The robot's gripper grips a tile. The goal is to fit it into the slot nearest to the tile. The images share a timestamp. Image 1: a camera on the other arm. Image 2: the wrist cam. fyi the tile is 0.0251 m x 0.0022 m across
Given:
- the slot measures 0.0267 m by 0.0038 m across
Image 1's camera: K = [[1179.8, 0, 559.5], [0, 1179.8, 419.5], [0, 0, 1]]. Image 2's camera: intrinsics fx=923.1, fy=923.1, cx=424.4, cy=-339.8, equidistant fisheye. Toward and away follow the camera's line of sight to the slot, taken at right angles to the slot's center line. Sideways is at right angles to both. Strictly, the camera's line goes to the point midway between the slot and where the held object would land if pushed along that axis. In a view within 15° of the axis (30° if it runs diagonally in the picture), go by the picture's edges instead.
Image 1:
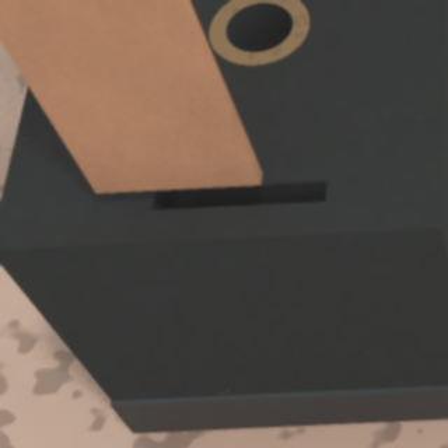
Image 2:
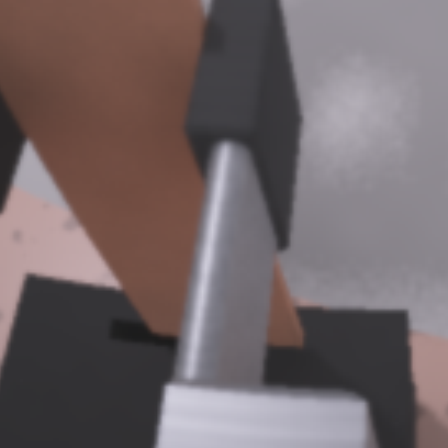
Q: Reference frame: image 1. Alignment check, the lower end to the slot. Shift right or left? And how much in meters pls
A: Right, 0.007 m
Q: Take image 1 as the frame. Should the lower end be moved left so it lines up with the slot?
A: No
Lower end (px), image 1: (179, 183)
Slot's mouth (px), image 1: (239, 194)
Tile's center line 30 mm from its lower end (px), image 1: (102, 35)
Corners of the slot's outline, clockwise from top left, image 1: (154, 188), (326, 180), (324, 200), (151, 208)
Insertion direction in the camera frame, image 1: [0.05, 0.46, 0.89]
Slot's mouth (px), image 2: (184, 338)
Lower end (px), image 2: (227, 335)
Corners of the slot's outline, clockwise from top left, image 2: (112, 318), (263, 335), (261, 355), (108, 337)
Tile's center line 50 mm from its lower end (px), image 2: (159, 203)
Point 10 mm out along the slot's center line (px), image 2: (171, 318)
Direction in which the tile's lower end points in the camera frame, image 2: [0.01, 0.88, 0.48]
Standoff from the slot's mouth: 0.003 m
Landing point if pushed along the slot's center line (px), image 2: (231, 342)
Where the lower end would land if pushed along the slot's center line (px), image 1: (187, 198)
